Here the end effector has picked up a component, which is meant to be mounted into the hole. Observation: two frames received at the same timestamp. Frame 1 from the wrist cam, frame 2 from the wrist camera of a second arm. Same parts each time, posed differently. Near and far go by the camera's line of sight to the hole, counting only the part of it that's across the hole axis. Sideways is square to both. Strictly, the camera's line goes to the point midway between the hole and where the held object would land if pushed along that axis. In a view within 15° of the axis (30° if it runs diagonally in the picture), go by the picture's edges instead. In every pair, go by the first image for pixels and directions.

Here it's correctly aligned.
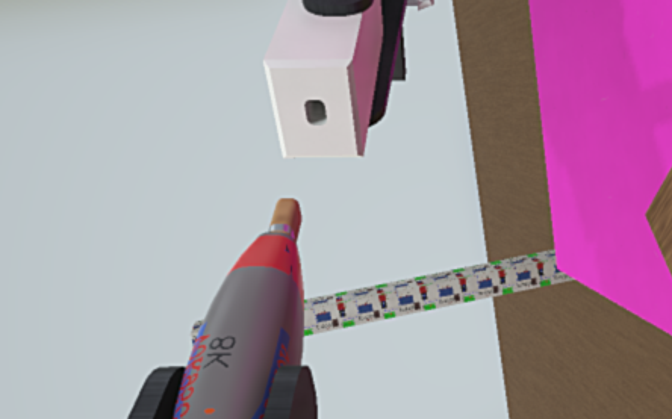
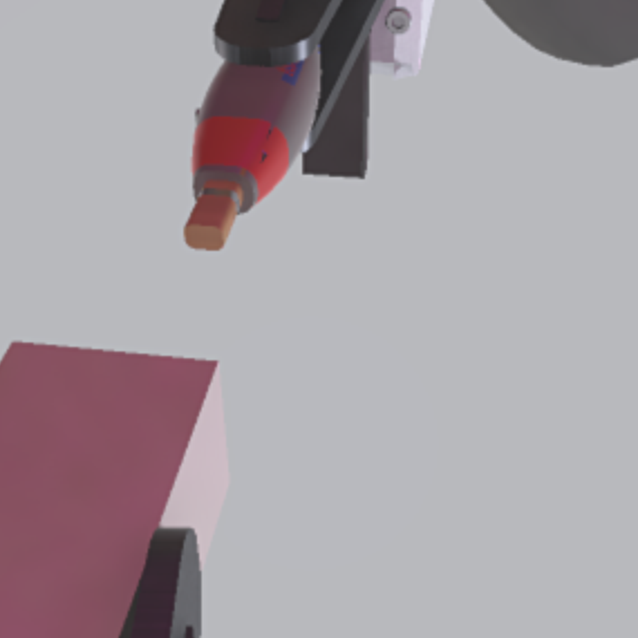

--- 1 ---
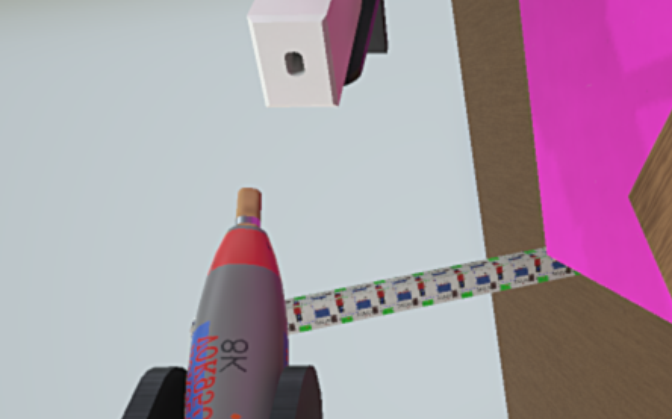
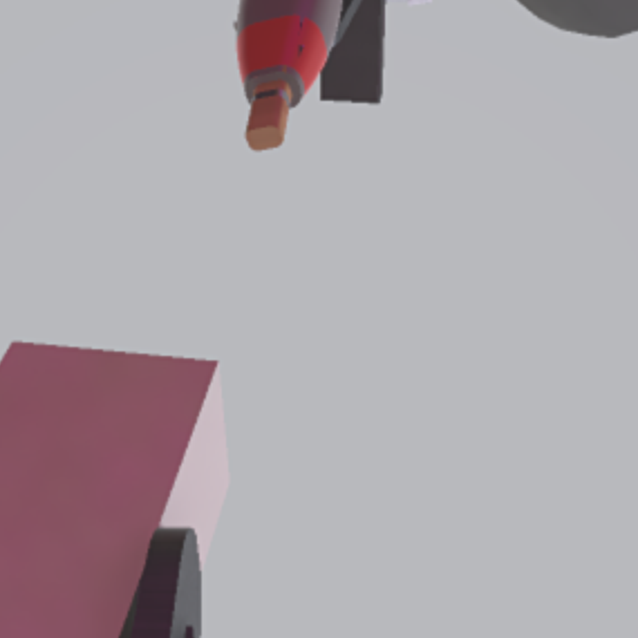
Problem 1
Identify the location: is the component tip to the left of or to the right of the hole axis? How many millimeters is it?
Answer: 0 mm
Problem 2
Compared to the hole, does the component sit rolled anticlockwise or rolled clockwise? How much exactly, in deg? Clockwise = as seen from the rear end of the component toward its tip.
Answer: Clockwise, 15.2°
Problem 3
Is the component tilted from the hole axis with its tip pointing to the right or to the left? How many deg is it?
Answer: Left, 9.1°
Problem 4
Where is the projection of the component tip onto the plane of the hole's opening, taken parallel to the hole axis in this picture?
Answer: [300, 49]

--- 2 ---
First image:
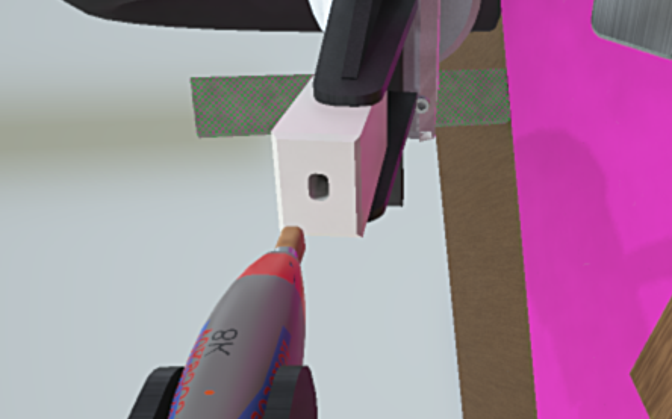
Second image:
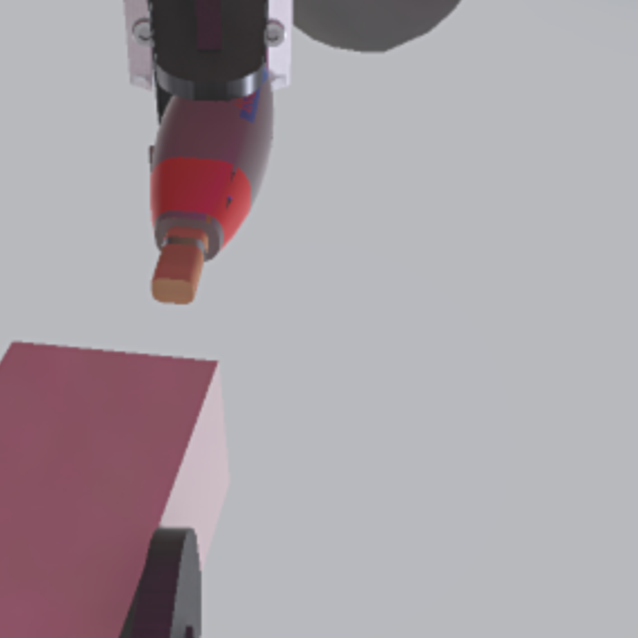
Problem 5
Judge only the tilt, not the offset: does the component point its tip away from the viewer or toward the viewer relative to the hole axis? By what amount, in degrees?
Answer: Toward, 4.3°
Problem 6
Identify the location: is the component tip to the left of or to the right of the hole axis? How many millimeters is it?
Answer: 0 mm
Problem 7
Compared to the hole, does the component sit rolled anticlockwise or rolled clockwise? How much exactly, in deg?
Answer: Anticlockwise, 3.2°
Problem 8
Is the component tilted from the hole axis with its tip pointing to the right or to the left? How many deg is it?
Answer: Left, 2.7°
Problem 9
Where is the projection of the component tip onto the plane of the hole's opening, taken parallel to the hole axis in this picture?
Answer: [315, 193]

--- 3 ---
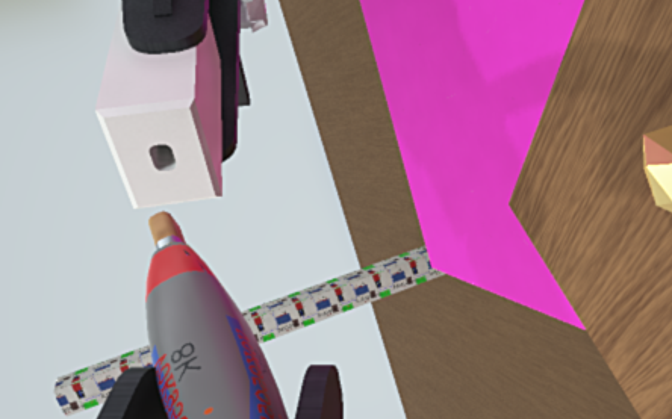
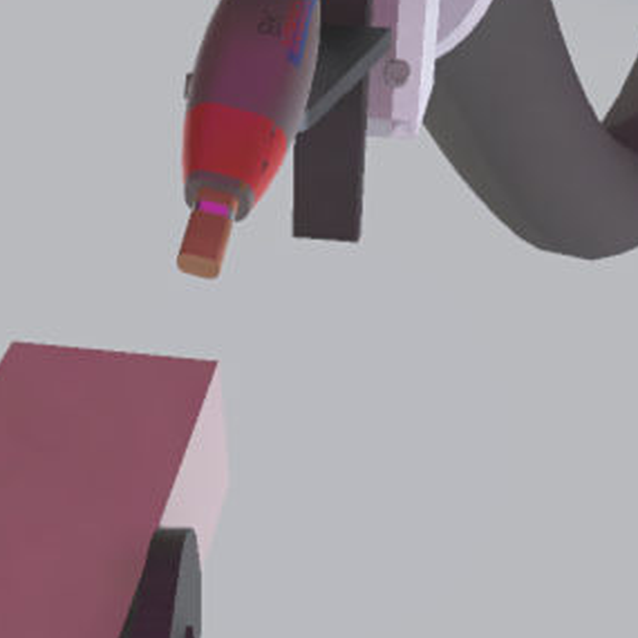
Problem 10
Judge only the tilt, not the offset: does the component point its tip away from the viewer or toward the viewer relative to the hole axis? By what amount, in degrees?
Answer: Away, 4.4°
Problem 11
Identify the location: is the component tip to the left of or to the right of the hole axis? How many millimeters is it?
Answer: Right, 1 mm
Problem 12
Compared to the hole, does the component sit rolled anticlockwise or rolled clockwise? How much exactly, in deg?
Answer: Anticlockwise, 14.5°
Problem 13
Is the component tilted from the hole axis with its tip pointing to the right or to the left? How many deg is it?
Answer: Left, 12.4°
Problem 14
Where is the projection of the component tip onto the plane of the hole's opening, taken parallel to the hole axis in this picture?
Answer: [170, 149]

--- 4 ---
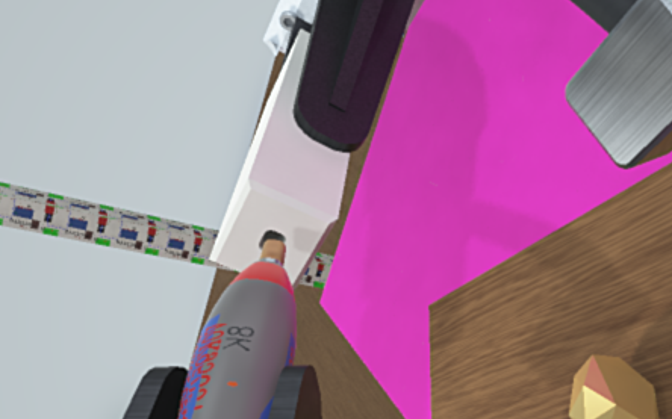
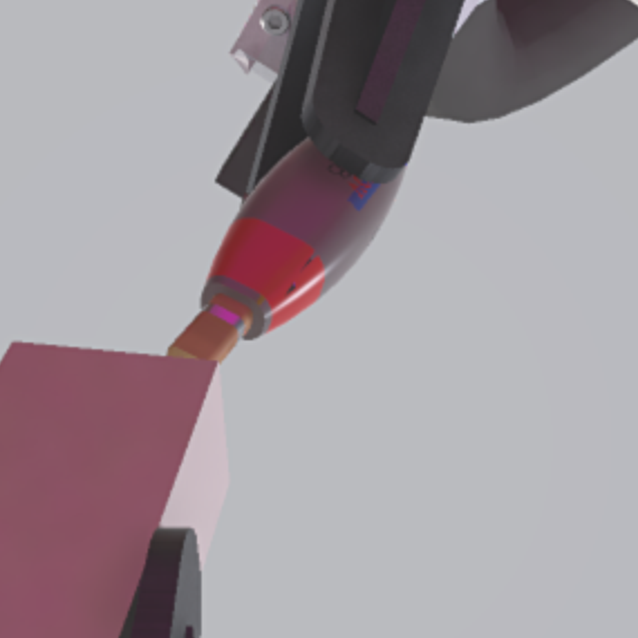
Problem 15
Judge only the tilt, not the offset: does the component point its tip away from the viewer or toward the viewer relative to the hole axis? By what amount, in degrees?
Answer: Away, 14.1°
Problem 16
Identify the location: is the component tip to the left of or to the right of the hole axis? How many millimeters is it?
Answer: Right, 1 mm
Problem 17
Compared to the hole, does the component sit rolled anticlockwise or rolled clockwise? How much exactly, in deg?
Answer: Anticlockwise, 16.2°
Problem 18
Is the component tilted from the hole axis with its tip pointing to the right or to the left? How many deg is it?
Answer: Left, 0.3°
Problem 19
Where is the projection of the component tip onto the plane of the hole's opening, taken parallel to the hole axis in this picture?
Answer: [281, 227]

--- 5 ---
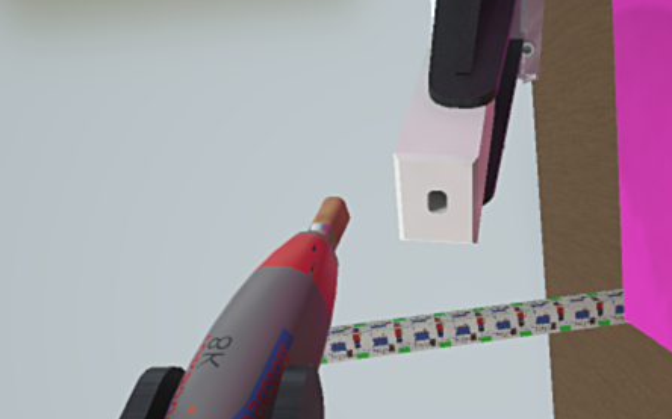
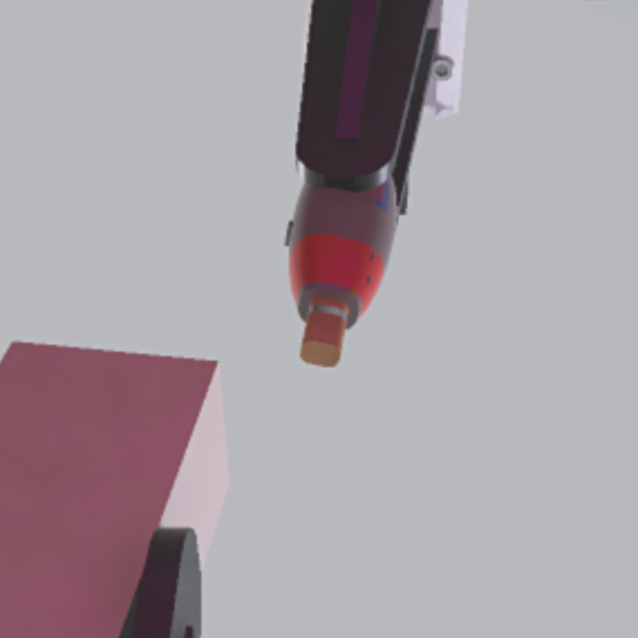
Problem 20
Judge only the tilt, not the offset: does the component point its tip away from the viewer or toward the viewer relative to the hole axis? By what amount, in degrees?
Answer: Toward, 4.7°
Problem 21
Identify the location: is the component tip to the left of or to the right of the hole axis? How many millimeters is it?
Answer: Left, 15 mm
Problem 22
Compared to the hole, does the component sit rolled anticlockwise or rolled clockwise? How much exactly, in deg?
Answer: Anticlockwise, 9.7°
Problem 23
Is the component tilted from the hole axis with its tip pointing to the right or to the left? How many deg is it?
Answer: Right, 3.8°
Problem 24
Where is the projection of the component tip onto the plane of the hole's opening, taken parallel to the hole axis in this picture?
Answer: [368, 129]
